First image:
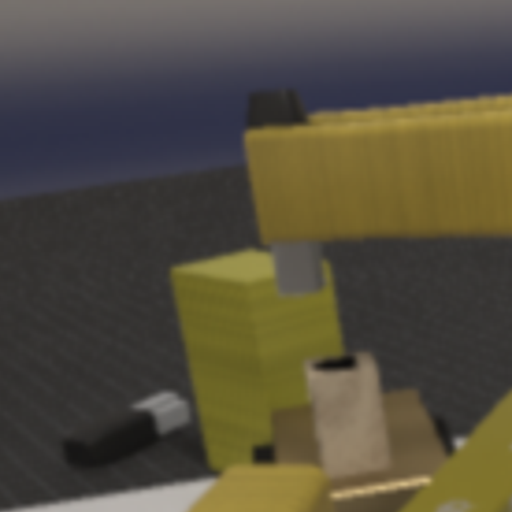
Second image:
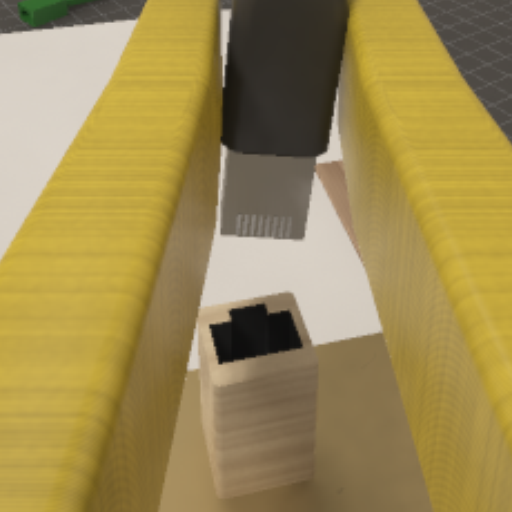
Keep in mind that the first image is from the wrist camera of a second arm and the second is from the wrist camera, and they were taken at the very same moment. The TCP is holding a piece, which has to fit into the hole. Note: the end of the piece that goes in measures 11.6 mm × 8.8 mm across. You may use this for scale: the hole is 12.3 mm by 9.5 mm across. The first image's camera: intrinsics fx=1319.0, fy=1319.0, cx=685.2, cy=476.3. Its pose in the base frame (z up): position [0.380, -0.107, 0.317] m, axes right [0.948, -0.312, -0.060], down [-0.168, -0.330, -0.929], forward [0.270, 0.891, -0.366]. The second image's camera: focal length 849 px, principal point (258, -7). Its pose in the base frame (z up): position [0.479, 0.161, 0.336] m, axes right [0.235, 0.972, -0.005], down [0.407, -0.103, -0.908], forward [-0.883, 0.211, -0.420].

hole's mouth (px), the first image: (340, 364)
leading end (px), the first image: (307, 291)
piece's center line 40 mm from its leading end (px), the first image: (274, 98)
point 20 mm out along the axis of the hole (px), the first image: (325, 274)
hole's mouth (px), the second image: (255, 336)
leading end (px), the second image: (261, 223)
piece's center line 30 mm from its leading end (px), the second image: (285, 32)
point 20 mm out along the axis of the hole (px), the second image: (254, 225)
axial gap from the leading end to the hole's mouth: 16.5 mm
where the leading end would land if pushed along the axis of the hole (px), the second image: (261, 311)
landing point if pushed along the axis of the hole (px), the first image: (319, 364)
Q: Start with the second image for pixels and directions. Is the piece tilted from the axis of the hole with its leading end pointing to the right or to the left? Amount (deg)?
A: left, 6°
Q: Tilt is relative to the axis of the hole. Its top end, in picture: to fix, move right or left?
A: left
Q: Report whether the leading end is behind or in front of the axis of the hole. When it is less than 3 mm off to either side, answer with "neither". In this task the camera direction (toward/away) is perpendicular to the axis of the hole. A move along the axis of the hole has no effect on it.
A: behind
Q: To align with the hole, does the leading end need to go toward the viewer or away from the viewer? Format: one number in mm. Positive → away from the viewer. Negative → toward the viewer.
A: -4.6
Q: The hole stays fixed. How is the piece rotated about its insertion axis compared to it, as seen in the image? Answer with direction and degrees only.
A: clockwise 12 degrees
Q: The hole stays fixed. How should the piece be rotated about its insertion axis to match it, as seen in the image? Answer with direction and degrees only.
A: counterclockwise 12 degrees
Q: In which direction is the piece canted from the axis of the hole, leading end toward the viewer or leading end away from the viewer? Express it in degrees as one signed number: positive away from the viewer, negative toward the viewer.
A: -1
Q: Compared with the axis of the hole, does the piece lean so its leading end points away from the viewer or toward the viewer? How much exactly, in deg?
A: toward, 1°
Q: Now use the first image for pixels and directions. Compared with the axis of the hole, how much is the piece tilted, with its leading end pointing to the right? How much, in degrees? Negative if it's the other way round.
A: 0
